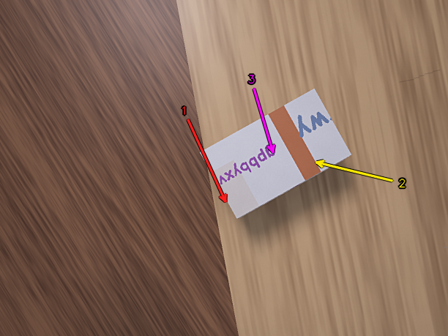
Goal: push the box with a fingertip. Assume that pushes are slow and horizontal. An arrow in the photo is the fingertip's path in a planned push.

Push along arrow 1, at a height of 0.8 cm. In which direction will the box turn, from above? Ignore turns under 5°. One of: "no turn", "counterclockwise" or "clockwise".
counterclockwise
